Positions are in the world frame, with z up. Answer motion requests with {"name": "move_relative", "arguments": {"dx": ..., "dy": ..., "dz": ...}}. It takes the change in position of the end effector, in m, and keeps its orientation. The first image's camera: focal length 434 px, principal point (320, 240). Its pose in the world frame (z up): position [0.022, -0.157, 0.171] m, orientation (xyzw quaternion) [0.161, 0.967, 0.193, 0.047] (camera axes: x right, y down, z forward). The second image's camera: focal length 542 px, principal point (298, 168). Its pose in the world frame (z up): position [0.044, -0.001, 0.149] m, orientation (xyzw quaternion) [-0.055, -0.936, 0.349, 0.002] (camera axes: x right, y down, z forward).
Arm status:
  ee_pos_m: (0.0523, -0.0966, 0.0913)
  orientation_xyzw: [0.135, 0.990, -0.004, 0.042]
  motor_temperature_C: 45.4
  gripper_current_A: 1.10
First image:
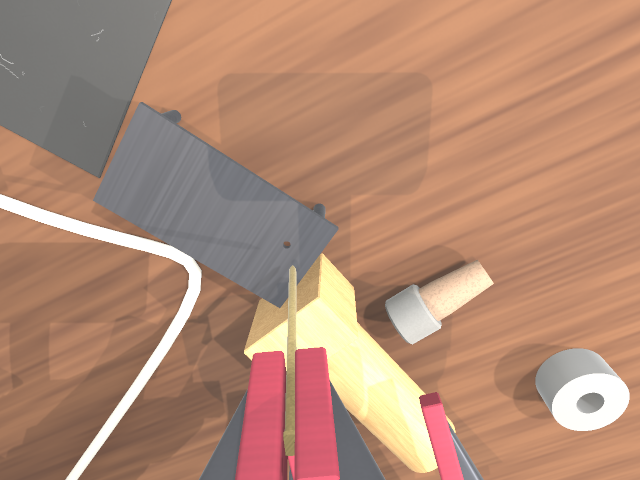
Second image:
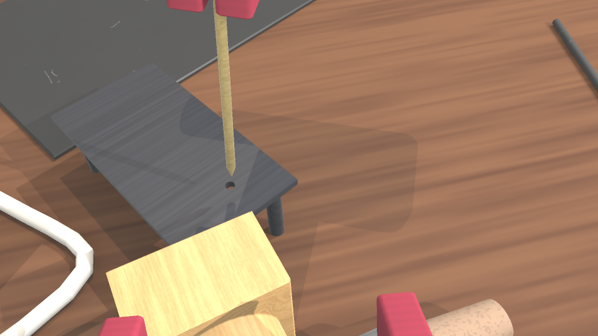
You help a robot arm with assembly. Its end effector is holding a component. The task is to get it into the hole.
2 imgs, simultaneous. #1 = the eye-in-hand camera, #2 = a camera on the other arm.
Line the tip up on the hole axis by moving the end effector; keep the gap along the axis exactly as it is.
{"name": "move_relative", "arguments": {"dx": 0.0016, "dy": -0.0044, "dz": 0.0000}}
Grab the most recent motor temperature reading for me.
45.4 C
